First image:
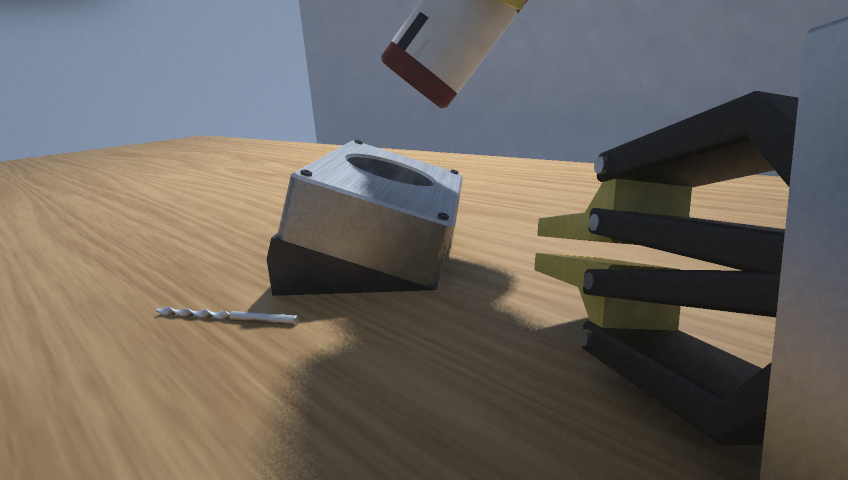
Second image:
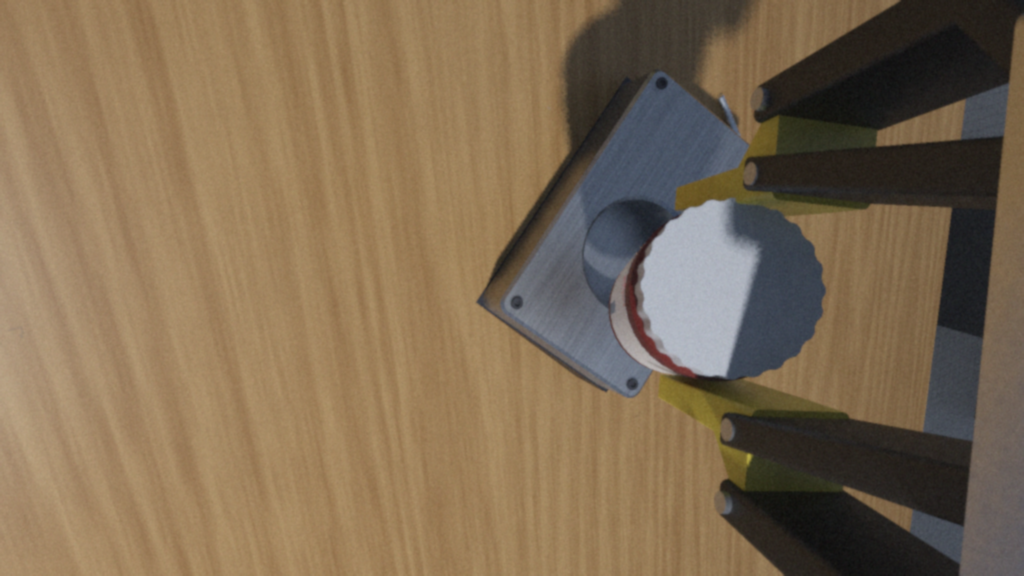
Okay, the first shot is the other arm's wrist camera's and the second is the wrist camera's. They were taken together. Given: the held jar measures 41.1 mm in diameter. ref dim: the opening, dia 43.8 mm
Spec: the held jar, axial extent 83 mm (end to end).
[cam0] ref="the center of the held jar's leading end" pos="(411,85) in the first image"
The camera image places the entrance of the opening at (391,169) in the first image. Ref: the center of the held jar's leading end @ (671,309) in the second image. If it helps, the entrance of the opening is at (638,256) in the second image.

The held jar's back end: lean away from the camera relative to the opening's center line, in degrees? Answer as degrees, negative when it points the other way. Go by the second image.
-20
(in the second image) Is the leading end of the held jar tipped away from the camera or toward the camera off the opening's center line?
Away
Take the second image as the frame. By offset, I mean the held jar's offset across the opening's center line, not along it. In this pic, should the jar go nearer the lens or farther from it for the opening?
Farther
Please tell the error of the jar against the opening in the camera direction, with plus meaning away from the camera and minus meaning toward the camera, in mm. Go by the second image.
-6.1 mm
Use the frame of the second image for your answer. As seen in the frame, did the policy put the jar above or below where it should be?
Below
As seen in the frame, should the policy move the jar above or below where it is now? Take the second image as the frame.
Above
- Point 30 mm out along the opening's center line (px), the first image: (408,109)
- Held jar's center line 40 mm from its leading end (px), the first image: (461,17)
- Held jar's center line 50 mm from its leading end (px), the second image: (701,298)
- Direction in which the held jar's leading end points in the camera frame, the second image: [0.06, 0.09, 0.99]
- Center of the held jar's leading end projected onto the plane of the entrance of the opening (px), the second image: (619,301)
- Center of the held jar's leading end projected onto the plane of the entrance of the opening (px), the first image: (390,161)
